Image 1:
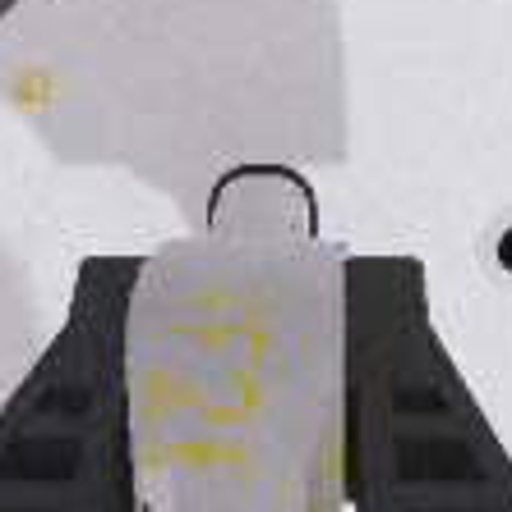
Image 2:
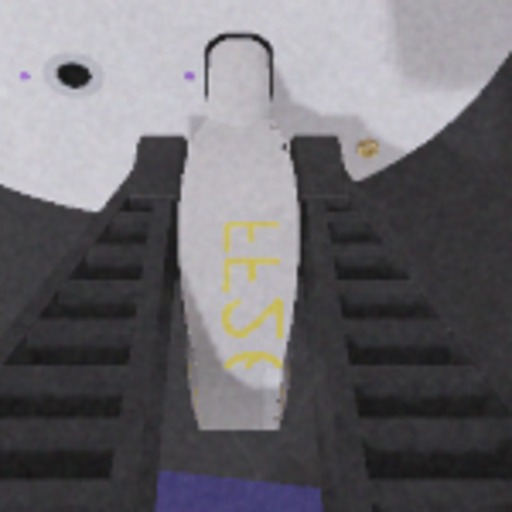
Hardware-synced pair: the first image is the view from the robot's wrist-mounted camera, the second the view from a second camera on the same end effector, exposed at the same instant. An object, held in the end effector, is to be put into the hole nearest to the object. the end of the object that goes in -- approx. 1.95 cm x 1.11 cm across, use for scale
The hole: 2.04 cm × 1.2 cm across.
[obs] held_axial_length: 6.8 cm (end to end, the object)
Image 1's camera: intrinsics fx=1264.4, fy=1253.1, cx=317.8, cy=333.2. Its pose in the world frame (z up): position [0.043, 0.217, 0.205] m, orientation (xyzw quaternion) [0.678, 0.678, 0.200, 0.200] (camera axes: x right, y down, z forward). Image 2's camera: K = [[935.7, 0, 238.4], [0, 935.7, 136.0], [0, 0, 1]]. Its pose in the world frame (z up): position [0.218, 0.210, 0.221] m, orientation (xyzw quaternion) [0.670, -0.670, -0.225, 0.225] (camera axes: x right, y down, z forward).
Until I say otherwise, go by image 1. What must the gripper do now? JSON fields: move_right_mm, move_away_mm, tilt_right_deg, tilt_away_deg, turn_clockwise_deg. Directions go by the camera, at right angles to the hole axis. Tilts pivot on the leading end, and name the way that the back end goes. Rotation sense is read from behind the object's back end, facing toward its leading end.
{"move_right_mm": 0.0, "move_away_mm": 0.0, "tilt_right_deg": 0, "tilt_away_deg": 0, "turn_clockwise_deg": 0}
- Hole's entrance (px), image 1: (263, 248)
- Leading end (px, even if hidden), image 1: (263, 249)
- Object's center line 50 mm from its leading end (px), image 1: (240, 448)
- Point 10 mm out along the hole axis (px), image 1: (260, 278)
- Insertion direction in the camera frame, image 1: [0.00, -0.41, 0.91]
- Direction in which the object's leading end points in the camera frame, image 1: [0.00, -0.41, 0.91]
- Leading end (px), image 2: (238, 75)
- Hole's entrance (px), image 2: (238, 75)
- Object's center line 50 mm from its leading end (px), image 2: (238, 292)
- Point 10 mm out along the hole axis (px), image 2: (238, 111)
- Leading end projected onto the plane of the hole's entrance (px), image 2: (238, 75)
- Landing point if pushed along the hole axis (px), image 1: (263, 248)
